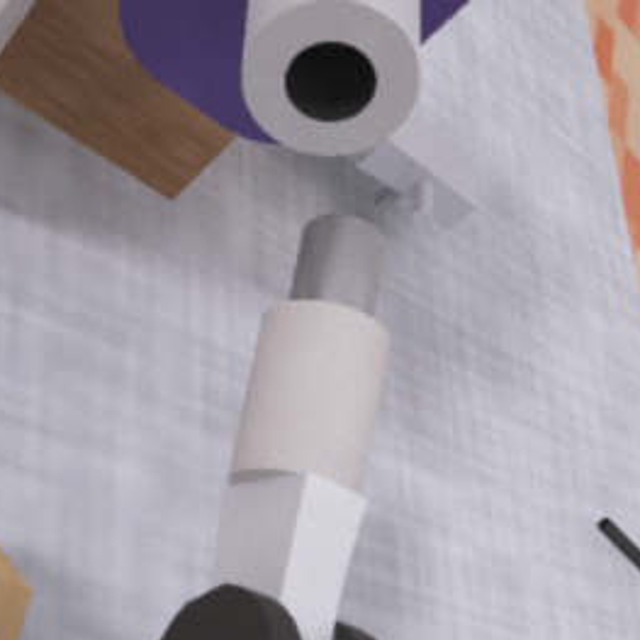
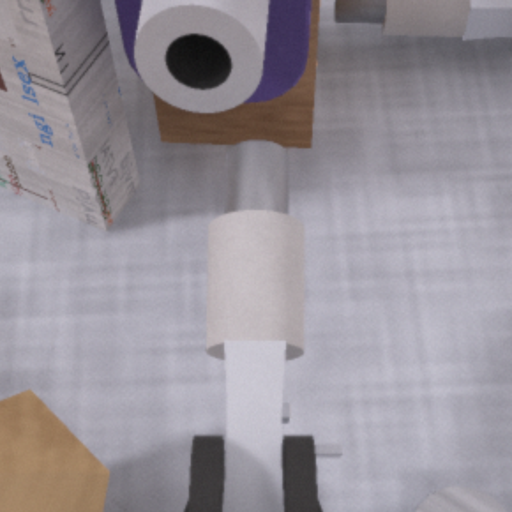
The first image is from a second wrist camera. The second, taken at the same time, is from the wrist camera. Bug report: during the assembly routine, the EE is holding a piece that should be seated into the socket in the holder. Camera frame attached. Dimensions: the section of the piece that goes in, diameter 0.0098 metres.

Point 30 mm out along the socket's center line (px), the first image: [321, 297]
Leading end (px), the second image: [257, 154]
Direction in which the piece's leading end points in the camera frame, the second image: [0.01, -1.00, 0.10]
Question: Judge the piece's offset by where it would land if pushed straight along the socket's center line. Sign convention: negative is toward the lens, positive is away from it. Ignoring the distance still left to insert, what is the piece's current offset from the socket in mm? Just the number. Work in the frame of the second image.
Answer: 6.0
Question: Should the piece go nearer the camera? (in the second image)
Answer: Yes
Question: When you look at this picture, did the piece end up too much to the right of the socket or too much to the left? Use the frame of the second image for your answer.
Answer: right
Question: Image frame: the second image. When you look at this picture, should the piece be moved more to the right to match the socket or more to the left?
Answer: left
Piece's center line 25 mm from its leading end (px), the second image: [255, 314]
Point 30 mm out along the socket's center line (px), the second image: [176, 224]
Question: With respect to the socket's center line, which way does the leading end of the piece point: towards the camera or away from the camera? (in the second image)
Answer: Towards
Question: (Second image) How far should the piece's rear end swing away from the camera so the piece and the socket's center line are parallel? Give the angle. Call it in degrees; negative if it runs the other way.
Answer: -16.6
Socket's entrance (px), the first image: [330, 83]
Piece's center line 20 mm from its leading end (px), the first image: [311, 400]
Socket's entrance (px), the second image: [198, 62]
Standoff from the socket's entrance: 10.3 mm
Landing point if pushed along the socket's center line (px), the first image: [347, 171]
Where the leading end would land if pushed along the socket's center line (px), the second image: [261, 104]
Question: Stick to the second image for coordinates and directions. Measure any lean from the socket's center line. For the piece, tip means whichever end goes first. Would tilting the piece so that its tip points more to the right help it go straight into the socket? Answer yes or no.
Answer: yes
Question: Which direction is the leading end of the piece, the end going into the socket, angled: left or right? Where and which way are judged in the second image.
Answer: left
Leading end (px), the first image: [345, 236]
